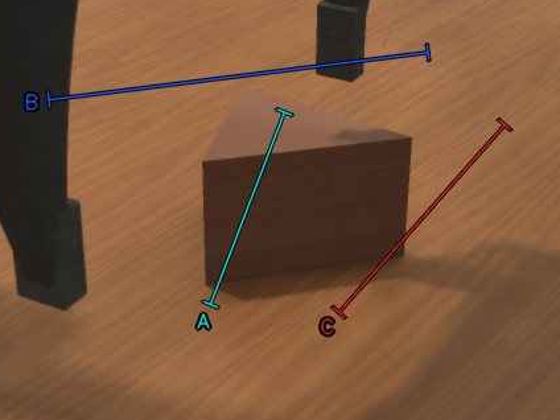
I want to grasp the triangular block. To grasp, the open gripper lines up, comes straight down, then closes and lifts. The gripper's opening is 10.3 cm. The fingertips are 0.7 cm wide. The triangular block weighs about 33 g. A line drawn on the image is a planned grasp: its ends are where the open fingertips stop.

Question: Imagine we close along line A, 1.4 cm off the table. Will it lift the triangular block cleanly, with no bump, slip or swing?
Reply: Yes
